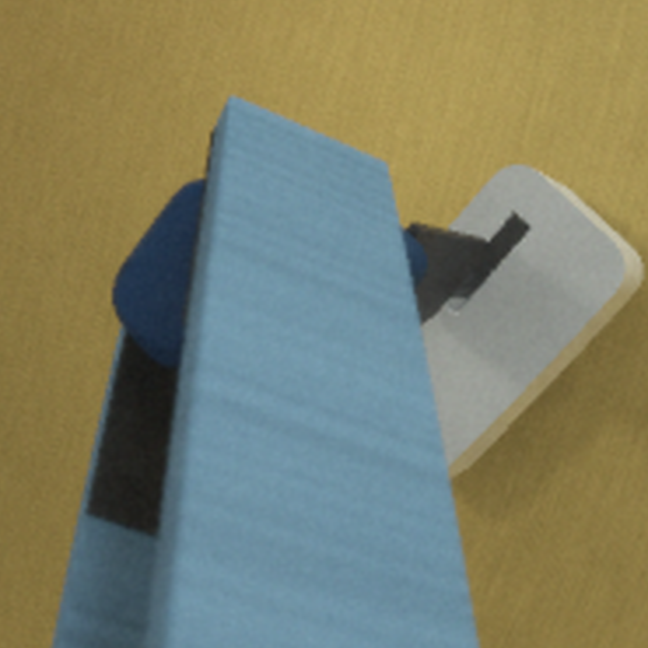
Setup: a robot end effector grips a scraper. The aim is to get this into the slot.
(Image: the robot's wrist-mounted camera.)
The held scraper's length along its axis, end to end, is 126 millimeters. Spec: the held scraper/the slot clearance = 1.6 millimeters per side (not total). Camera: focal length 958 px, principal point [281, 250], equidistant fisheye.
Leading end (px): [460, 281]
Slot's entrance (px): [483, 263]
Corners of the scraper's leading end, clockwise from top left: [487, 246], [491, 249], [434, 316], [430, 313]
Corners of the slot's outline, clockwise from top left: [514, 212], [530, 227], [453, 314], [438, 298]
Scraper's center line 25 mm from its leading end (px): [431, 281]
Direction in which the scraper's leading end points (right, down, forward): [0.42, 0.04, 0.91]
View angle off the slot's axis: 16.0°
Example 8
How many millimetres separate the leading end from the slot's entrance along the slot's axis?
Unclear at this size: probably 0 to 6 mm. A closer look would help.
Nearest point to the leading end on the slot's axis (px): [481, 263]
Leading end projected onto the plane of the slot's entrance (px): [463, 281]
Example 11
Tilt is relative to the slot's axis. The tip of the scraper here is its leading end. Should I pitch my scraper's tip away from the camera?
No.
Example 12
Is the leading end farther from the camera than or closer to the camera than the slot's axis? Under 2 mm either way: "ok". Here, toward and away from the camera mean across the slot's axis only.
Farther
